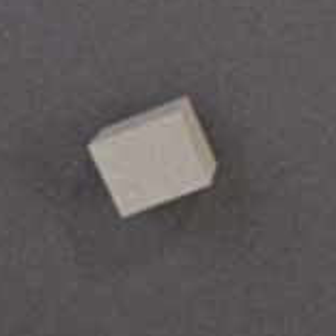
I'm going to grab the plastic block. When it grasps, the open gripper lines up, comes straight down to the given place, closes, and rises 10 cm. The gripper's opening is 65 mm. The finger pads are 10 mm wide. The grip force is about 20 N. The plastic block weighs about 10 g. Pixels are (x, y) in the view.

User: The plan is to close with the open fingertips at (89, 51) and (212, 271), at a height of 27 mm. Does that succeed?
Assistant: No
